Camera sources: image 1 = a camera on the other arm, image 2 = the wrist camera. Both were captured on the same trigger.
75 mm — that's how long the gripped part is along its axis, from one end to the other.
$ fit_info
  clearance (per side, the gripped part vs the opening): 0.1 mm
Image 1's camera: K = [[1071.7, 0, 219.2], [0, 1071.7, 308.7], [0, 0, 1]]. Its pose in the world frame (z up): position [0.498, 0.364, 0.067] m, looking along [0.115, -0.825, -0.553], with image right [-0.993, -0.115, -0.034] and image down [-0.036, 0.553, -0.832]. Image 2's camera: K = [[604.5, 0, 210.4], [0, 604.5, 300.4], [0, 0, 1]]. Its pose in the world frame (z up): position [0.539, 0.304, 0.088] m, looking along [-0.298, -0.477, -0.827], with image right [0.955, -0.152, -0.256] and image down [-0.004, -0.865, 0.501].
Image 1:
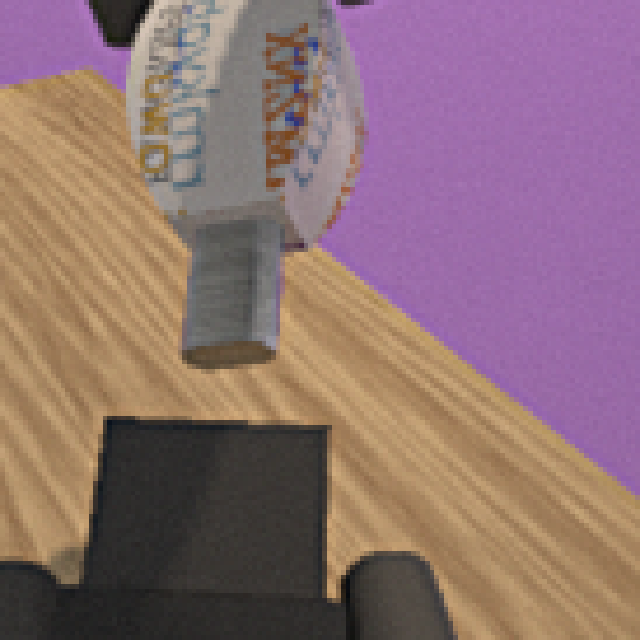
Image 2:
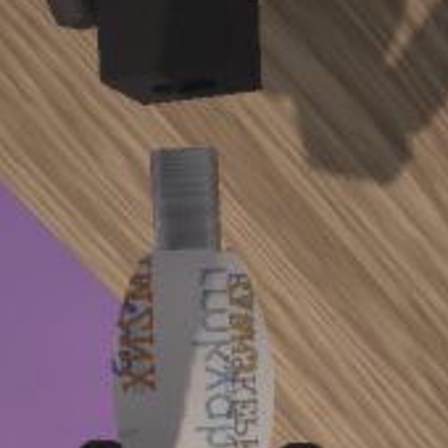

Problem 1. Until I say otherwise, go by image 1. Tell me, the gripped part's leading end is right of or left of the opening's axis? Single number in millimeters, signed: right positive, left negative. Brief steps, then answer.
Leading end at [227, 356], opening at [222, 454]
Gap along the axis ≈ 9.5 mm
Pushed straight in, it lands at [220, 447]
Its miss has a component of 2.5 px left
Scale that way ≈ 10.85 px/mm
Offset = 2.5 / 10.85 = 0.2 mm
Final answer: -0.2
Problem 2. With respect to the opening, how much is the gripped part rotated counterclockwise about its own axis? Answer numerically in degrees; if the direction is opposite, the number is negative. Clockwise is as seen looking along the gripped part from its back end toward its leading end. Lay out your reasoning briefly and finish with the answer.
Across its leading end, its midline runs from [183, 361] to [273, 350]
Matched to the opening, that would run from [180, 354] to [276, 357]
So it's rolled about 19° clockwise
Final answer: -19
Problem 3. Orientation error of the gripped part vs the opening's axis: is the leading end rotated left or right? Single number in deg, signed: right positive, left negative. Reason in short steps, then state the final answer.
Leading end at [227, 356]
30 mm back along its center line: [248, 119]
If it were straight, that would be at [248, 117]
The difference has a component of 0.1 px left
At about 9.05 px/mm, that's 0.1 / 9.05 = 0.0 mm
Its back end leans asin(0.0 / 30) = 0° that way
Final answer: 0
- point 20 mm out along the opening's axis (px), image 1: [237, 274]
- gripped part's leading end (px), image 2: [183, 150]
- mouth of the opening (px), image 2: [184, 86]
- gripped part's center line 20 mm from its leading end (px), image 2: [190, 288]
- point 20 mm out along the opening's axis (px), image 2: [190, 223]
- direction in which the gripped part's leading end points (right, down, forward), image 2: [-0.04, -1.00, -0.09]
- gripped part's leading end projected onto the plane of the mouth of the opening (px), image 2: [180, 83]
